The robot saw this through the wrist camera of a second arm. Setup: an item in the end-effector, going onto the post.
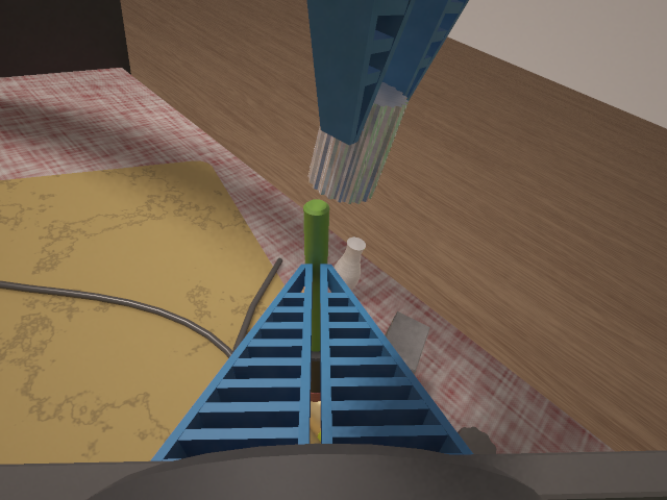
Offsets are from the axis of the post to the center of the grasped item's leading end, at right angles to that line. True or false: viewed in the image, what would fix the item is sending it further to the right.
False
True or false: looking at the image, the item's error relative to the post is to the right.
True
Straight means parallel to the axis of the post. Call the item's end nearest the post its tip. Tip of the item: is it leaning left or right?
Left.
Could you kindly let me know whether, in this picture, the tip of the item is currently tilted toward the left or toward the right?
The tip is tilted toward the left.
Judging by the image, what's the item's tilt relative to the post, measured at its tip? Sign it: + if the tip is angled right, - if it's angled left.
-12°
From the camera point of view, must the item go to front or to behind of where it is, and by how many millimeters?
To behind, 3.6 mm
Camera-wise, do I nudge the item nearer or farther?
farther
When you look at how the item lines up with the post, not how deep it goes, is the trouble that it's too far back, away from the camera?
No
